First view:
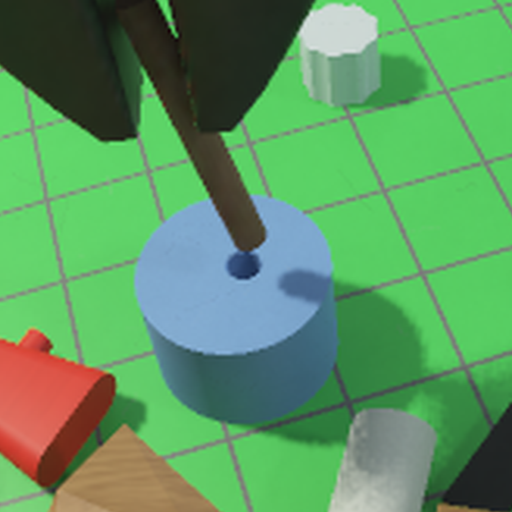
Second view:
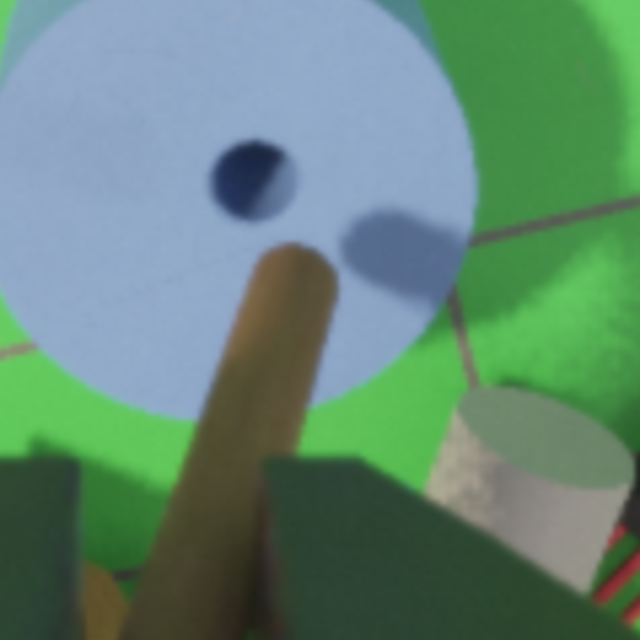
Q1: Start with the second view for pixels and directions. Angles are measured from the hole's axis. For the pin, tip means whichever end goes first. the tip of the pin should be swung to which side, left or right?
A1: left
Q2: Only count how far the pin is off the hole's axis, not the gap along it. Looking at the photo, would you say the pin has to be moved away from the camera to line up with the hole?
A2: No
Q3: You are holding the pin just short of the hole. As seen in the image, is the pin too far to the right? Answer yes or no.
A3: Yes
